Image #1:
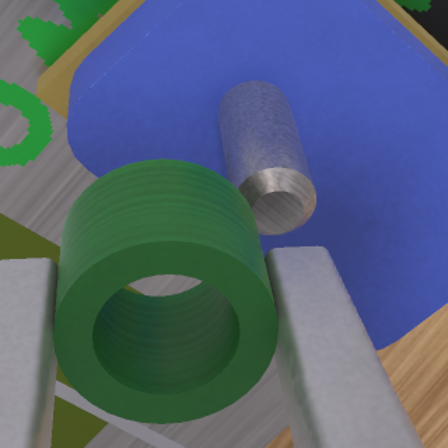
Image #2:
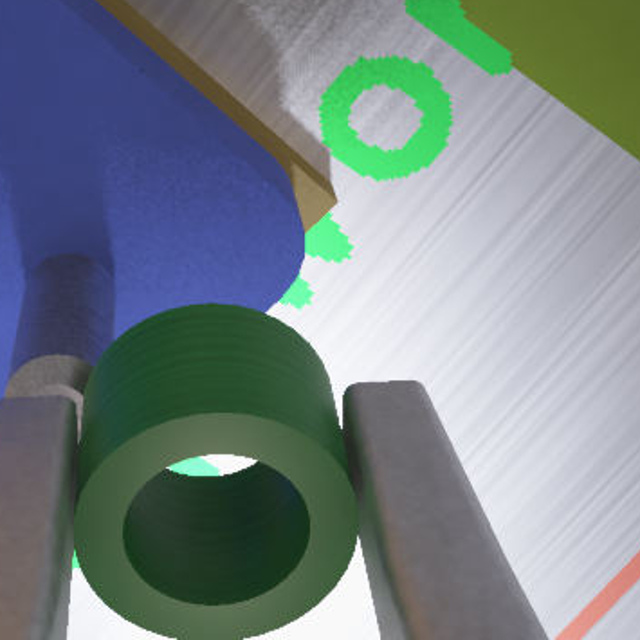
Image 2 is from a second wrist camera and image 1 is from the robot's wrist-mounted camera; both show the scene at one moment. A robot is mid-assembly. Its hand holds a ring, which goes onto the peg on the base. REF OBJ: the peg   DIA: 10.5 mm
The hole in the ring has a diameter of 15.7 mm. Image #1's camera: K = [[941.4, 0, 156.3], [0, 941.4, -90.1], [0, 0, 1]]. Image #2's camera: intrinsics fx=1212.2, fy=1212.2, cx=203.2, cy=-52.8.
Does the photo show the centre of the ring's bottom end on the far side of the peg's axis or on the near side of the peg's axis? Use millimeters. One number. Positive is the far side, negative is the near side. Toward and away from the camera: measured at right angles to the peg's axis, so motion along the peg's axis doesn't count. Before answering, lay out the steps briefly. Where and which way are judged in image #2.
Image #2: leading end at x=208, y=409, peg at x=56, y=414
Image #1: leading end at x=159, y=243, peg at x=277, y=212
Let g be the gap along the axis, d the offset away from image #2's camera, and s the offset to the right in image #2
s ≈ 14.6 mm
In image #2 it looks -1.6 mm out along the axis: 0.58 g + 0.81 d - 0.08 s = -1.6
In image #1 it looks 0.5 mm out along the axis: 0.65 g - 0.73 d - 0.21 s = 0.5
Solving: g = 2.7 mm, d = -2.5 mm
So: -2.5
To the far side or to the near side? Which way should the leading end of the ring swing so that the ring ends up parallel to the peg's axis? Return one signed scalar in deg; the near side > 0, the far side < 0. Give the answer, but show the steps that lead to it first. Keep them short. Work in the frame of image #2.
Leading end at x=208, y=409
10 mm back along its center line: x=213, y=486
If it were straight, that would be at x=213, y=480
The difference has a component of 6.1 px to the far side
At about 9.86 px/mm, that's 6.1 / 9.86 = 0.6 mm
Its back end leans asin(0.6 / 10) = 3° that way, so its leading end points to the near side
So: -3
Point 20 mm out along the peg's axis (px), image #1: x=308, y=341
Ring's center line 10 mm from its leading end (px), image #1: x=163, y=301
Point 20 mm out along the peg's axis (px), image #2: x=38, y=567
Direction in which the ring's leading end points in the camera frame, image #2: [-0.04, -0.31, 0.95]
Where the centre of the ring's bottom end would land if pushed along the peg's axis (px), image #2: x=207, y=392
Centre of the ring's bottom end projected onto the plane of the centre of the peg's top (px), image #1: x=158, y=228
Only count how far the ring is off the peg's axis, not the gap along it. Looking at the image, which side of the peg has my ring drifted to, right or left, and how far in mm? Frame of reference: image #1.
Left, 14.8 mm
